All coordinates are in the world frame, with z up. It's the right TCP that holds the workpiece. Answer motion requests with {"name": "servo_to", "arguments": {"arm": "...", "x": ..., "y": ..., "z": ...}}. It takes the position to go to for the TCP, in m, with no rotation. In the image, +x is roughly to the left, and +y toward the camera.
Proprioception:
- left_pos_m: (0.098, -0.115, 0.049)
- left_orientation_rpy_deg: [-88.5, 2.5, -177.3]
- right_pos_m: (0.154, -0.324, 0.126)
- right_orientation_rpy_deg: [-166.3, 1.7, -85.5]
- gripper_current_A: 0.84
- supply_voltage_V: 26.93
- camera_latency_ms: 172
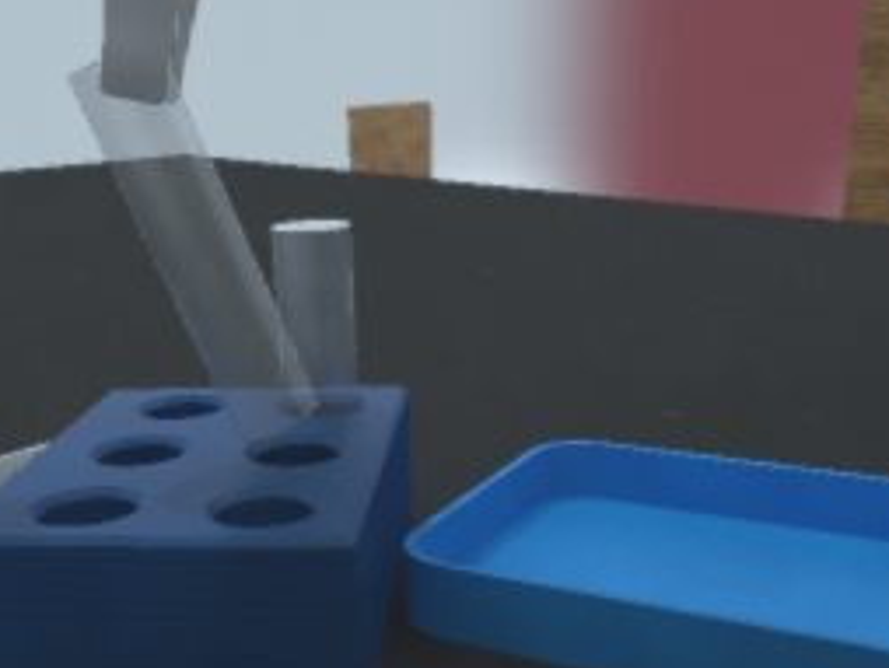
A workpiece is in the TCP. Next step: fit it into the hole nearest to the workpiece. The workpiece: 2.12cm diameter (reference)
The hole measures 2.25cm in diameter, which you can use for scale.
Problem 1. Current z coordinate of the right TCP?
0.126 m
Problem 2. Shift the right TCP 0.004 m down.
{"name": "servo_to", "arguments": {"arm": "right", "x": 0.154, "y": -0.324, "z": 0.122}}
